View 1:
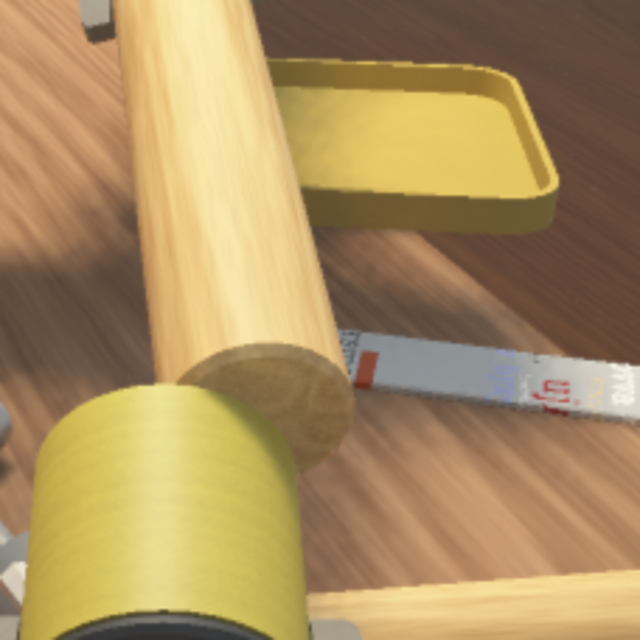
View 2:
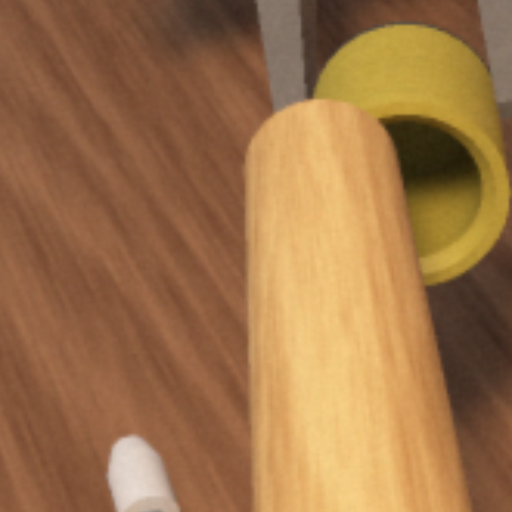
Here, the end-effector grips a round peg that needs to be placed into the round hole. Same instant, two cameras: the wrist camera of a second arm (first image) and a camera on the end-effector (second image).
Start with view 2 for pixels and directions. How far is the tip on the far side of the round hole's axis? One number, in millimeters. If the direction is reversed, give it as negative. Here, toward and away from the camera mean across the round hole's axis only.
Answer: -5.0
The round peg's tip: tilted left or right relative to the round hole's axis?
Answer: left
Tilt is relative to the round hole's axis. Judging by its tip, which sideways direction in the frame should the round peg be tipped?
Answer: Right
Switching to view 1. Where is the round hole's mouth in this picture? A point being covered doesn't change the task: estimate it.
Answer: (165, 479)
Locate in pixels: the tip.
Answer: (259, 423)
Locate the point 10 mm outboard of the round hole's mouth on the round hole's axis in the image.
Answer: (165, 421)
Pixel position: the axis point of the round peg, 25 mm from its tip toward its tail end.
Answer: (234, 292)
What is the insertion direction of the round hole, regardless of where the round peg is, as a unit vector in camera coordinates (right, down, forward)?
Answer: [-0.01, 0.65, -0.76]
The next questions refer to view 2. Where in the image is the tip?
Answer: (320, 167)
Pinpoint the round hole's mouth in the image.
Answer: (406, 197)
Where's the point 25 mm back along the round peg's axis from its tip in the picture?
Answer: (330, 244)
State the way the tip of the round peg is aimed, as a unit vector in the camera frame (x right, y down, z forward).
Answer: [-0.07, -0.47, 0.88]
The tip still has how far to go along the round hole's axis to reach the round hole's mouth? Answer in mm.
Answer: 1.1 mm
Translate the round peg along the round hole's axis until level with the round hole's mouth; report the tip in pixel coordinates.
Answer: (321, 164)
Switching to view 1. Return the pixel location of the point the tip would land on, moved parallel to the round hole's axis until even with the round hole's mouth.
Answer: (259, 429)
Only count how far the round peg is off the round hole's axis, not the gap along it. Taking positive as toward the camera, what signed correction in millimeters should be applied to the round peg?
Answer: -8.1 mm
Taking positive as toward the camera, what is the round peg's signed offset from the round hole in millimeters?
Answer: +8.1 mm
